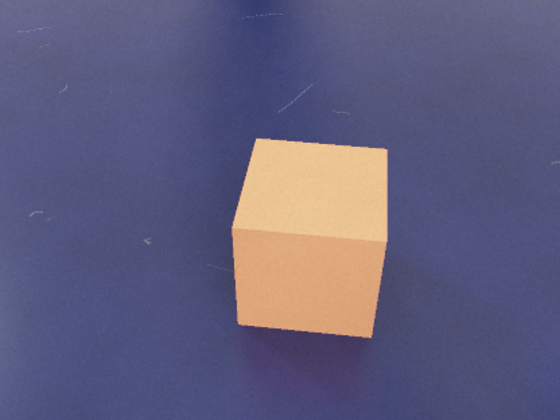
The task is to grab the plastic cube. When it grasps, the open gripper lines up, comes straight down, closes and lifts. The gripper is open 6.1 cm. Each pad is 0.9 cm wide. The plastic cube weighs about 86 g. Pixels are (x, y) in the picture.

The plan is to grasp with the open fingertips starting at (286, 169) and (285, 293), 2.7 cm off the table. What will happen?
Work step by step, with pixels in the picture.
Way in: clear.
The fingers overlap it by 1.9 cm from their tips.
Width at the pads: 4.6 cm
Once gripped, the pads press on it about 5° from head-on.
Weight: about 86 g
Center of mass: (312, 236), 0.9 cm horizontally from the middle of where it's gripped
The pads can hold that.
Answer: It's held firmly, and lifts cleanly.
